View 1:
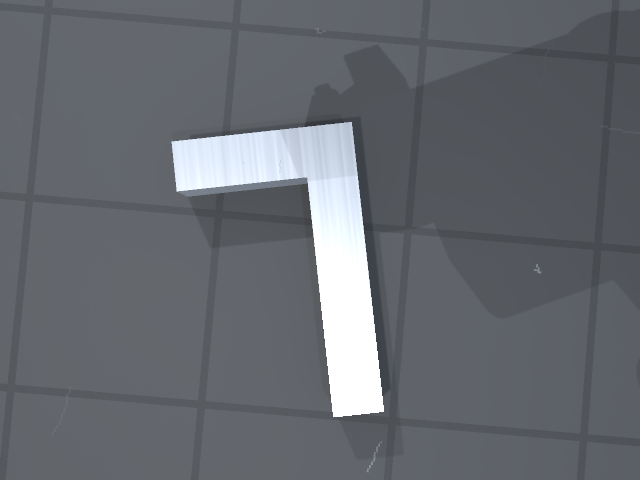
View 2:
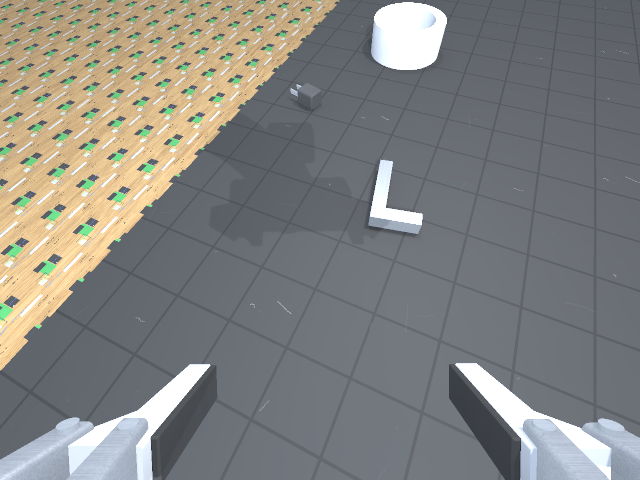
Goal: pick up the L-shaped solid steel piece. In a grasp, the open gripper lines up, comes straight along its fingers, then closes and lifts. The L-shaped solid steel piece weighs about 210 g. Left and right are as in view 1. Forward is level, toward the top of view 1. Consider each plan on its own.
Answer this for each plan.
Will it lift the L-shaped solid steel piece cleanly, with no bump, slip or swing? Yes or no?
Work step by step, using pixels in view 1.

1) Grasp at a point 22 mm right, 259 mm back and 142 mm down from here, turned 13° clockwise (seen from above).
Open fingertips: (222, 428) and (506, 395)
Their height above the table: 7 mm
Way in: clear.
The fingers overlap it by 16 mm from their tips.
Width at the pads: 14 mm
Once gripped, the pads press on it head-on.
Weight: about 210 g
Center of mass: (310, 235)
The pads can hold that.
Answer: Yes

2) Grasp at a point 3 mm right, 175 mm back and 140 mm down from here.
Open fingertips: (166, 173) and (435, 79)
Their height above the table: 9 mm
Way in: clear.
The fingers overlap it by 9 mm from their tips.
They meet a corner or a slope.
That's too steep for friction to hold.
Answer: No

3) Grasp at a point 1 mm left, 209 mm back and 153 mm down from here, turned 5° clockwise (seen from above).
Open fingertips: (157, 276) and (418, 210)
Their height above the table: -4 mm
Way in: a finger hits the table at (441, 169).
Answer: No

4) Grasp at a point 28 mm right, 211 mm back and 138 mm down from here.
Open fingertips: (249, 297) and (522, 200)
Their height above the table: 12 mm
Way in: clear.
The fingers overlap it by 10 mm from their tips.
Width at the pads: 14 mm
Once gripped, the pads press on it head-on.
Weight: about 210 g
Center of mass: (310, 235)
The pads can hold that.
Answer: Yes

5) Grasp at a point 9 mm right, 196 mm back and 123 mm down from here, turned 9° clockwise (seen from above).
Open fingertips: (167, 220) and (473, 164)
Their height above the table: 26 mm
Way in: clear.
Between the pads: nothing. They close 7 mm short of it.
Answer: No
